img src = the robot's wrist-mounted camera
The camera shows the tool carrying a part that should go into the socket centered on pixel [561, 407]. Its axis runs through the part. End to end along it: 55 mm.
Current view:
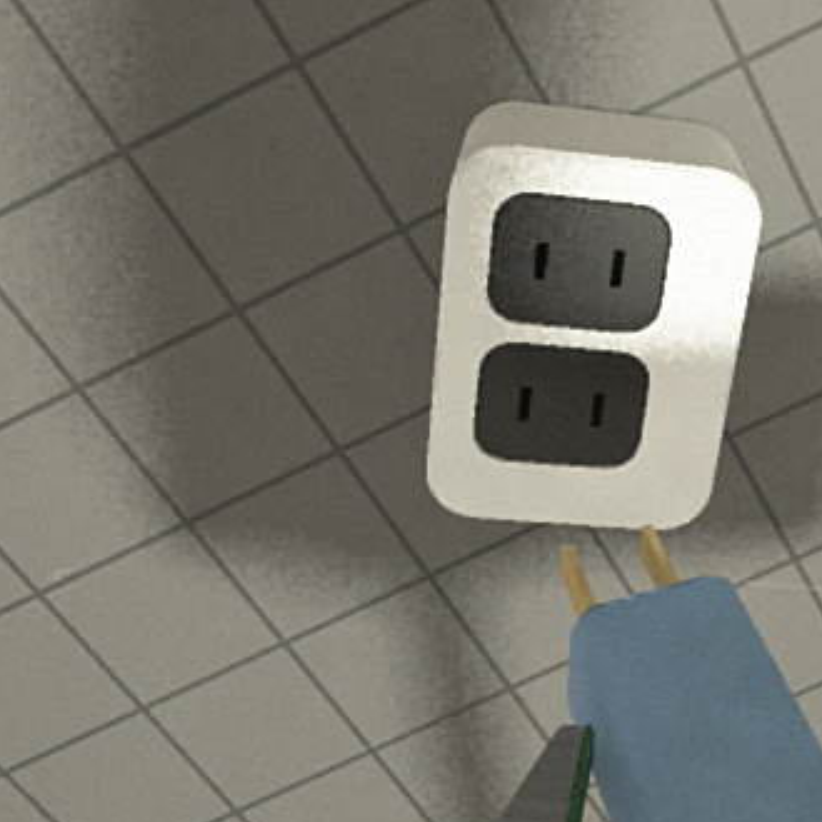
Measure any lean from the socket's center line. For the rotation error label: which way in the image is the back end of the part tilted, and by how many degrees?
Right, 18°

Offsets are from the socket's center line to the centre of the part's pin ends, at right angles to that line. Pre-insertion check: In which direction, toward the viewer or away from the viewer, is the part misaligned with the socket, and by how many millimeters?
Away from the viewer, 7.1 mm

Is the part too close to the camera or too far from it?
Too far

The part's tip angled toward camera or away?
toward

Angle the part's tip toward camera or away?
away

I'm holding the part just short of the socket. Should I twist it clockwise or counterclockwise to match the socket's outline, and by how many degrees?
Clockwise, 6 degrees.

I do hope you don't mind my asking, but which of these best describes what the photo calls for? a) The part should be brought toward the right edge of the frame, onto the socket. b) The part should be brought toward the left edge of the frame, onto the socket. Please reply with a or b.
b

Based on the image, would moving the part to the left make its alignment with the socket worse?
No

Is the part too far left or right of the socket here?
right
